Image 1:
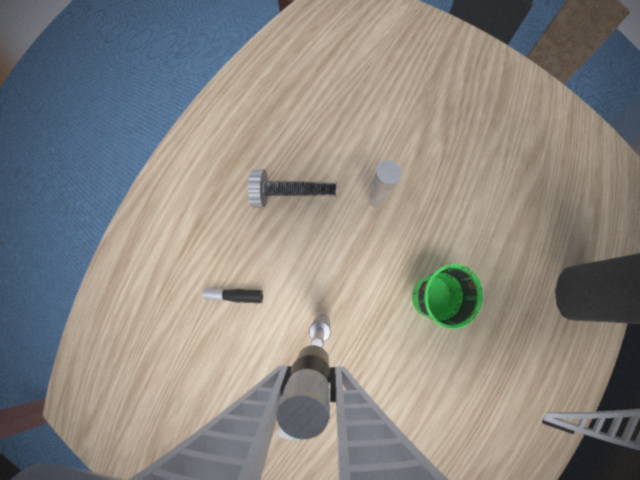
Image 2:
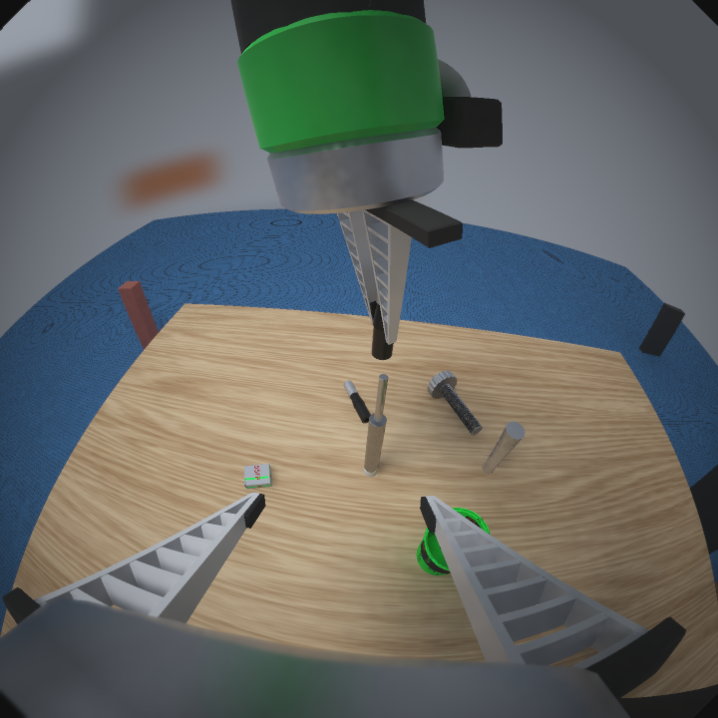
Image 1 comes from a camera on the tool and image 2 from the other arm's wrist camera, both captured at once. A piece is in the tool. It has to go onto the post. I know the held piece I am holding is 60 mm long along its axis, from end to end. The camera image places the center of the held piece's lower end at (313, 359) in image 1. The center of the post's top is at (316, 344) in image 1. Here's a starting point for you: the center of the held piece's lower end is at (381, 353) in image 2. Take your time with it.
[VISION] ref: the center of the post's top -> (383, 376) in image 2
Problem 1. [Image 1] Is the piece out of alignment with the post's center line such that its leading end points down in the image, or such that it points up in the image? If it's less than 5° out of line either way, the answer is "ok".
ok
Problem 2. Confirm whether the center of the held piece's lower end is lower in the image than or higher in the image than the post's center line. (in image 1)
Lower
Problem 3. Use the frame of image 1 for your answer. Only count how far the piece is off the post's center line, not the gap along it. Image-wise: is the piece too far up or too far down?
Too far down
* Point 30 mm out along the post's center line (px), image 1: (313, 356)
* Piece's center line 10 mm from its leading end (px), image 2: (383, 341)
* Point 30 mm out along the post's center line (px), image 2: (388, 342)
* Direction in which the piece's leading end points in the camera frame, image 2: [-0.04, 0.73, 0.68]
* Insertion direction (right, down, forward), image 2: [-0.04, 0.74, 0.67]
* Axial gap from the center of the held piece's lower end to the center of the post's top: 21.6 mm
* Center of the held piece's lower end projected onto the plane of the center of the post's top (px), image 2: (379, 377)
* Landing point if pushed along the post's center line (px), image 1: (315, 350)
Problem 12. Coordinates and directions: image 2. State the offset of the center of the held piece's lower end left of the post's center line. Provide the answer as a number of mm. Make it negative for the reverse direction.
3.2
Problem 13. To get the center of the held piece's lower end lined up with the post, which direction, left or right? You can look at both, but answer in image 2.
Right
